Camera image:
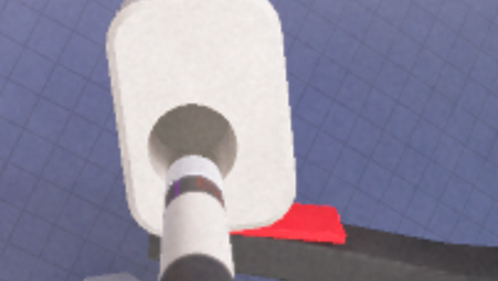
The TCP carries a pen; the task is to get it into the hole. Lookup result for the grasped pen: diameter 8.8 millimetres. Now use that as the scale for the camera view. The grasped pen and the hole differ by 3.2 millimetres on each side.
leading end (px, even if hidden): (193, 181)
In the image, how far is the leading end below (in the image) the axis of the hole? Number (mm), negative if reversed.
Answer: 2.5
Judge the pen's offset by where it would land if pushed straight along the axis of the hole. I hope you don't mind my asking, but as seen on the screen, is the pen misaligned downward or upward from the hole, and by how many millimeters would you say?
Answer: Downward, 2.5 mm
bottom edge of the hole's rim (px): (191, 191)
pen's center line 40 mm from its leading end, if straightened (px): (197, 267)
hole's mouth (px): (192, 148)
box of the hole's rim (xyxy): [147, 103, 237, 191]
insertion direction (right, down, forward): [0.03, -0.31, 0.95]
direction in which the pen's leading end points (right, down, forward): [0.04, -0.32, 0.95]
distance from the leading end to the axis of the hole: 2.5 mm
